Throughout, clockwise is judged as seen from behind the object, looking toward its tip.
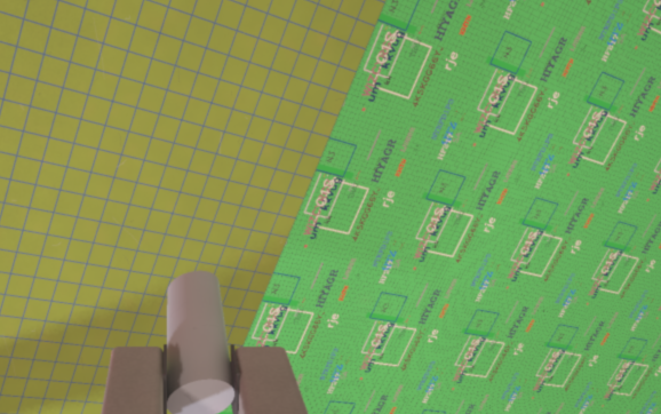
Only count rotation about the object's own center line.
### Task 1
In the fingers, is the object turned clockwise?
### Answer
no
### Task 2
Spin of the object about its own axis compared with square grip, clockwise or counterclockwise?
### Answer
counterclockwise
